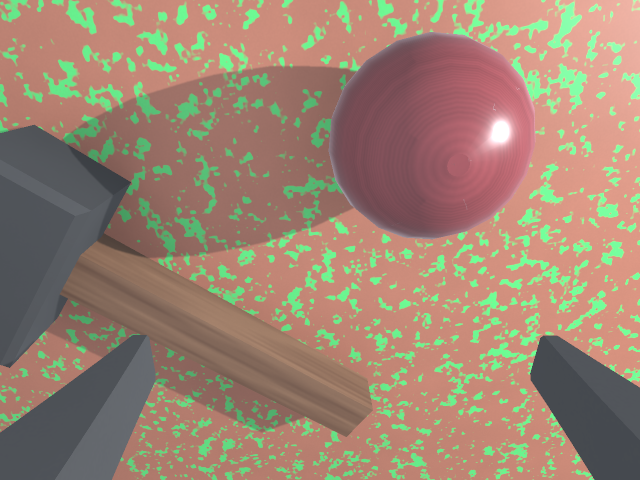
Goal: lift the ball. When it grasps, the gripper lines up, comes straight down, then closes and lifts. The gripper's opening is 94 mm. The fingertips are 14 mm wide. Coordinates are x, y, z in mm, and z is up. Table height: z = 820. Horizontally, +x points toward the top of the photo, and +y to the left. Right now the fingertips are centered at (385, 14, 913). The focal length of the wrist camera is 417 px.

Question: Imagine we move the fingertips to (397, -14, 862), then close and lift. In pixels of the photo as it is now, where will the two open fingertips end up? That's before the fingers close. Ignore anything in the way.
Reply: (279, 228) and (550, 230)

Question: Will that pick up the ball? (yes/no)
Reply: no
